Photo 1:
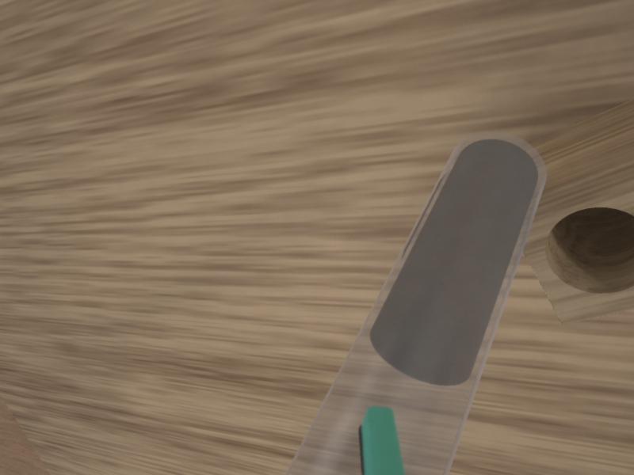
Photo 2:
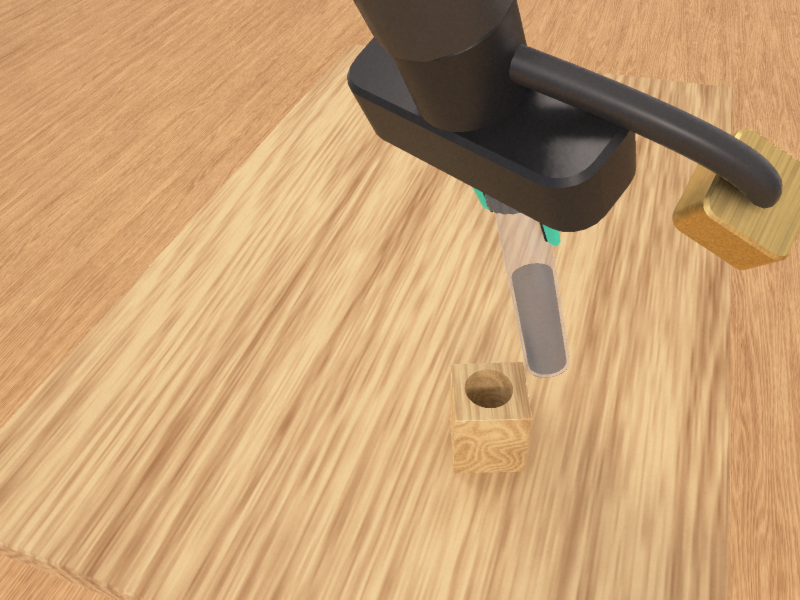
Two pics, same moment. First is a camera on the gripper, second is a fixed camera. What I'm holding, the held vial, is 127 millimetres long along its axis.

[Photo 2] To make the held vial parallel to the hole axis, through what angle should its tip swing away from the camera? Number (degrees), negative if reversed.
+9
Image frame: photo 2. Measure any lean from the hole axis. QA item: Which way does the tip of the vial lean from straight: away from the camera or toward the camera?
The tip leans 9° toward the camera.
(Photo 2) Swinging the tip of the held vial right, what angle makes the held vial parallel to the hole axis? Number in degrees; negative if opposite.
-15
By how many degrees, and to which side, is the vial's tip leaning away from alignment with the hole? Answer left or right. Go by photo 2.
15 degrees, right
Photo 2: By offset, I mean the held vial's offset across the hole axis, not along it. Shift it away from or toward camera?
Toward
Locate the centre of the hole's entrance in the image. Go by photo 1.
(598, 252)
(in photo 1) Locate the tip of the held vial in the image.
(497, 169)
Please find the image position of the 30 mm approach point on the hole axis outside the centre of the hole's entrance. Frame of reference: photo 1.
(597, 305)
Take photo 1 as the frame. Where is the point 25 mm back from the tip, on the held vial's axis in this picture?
(474, 223)
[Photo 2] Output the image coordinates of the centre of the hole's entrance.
(488, 388)
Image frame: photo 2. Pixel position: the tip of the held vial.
(547, 364)
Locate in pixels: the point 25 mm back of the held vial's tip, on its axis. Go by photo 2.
(542, 334)
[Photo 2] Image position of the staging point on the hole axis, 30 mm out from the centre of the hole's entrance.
(491, 358)
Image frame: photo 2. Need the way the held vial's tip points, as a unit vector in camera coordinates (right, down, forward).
[0.25, 0.82, 0.52]
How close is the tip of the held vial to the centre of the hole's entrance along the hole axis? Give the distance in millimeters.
5.4 mm
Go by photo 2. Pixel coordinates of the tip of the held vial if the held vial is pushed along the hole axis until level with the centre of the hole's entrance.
(546, 369)
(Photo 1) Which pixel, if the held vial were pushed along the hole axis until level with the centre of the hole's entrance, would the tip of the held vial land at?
(499, 162)
